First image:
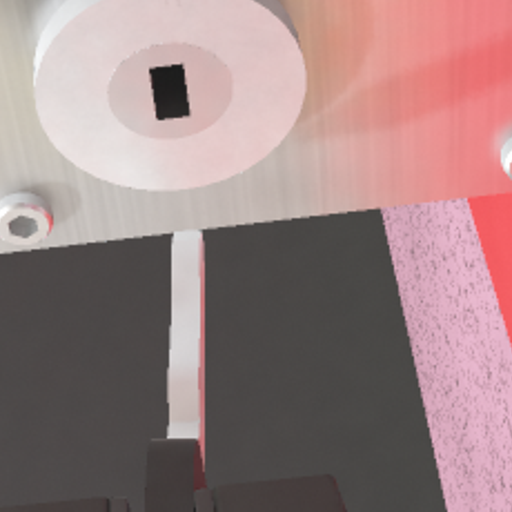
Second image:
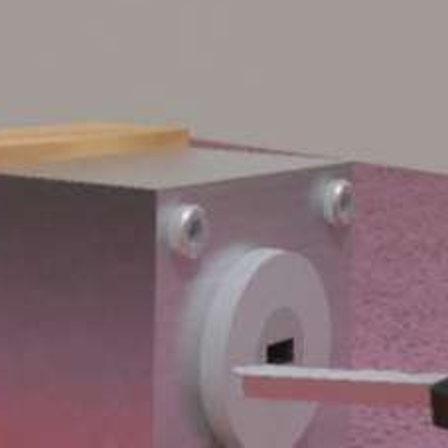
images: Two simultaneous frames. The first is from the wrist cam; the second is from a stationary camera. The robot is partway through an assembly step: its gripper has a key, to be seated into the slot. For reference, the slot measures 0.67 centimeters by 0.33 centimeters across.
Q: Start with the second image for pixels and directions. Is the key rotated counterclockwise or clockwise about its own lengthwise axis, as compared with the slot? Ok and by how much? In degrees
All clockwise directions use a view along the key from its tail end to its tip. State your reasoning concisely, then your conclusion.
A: Across its tip, its midline runs from [234, 368] to [236, 391]
Matched to the slot, that would run from [234, 368] to [236, 391]
So it's rolled about 0°
=> 0 degrees
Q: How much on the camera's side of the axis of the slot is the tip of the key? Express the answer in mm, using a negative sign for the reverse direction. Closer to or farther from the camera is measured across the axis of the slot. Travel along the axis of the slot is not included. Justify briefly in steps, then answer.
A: The second image: tip at [235, 379], slot at [280, 353]
The first image: tip at [188, 237], slot at [169, 92]
Let g be the gap along the axis, d the offset away from the second image's camera, and s the offset downward in the second image
s ≈ 4.0 mm
In the second image it looks -4.8 mm out along the axis: 0.86 g + 0.51 d - 0.01 s = -4.8
In the first image it looks 14.6 mm out along the axis: 0.65 g - 0.74 d + 0.19 s = 14.6
Solving: g = 3.7 mm, d = -15.5 mm
=> 15.5
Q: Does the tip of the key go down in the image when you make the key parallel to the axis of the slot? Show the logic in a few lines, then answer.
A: Tip at [235, 379]
20 mm back along its center line: [385, 387]
If it were straight, that would be at [385, 407]
The difference has a component of 19.0 px up in the image
At about 9.21 px/mm, that's 19.0 / 9.21 = 2.1 mm
Its tail end leans asin(2.1 / 20) = 6° that way, so its tip points down in the image
=> no
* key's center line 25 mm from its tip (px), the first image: [185, 450]
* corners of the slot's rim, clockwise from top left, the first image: [148, 67], [183, 63], [190, 115], [156, 120]
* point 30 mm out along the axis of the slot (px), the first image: [201, 337]
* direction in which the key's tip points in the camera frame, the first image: [0.11, -0.59, 0.80]
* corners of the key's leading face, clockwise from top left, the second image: [230, 369], [239, 367], [240, 389], [232, 392]
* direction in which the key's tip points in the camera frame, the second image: [-0.81, 0.10, 0.58]
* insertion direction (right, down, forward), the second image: [-0.81, 0.00, 0.59]
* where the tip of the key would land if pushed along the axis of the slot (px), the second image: [209, 375]
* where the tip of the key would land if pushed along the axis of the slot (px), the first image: [185, 210]
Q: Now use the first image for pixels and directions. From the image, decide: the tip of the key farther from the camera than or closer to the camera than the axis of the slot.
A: farther
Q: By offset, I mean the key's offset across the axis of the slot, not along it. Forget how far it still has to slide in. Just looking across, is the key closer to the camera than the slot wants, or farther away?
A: farther away
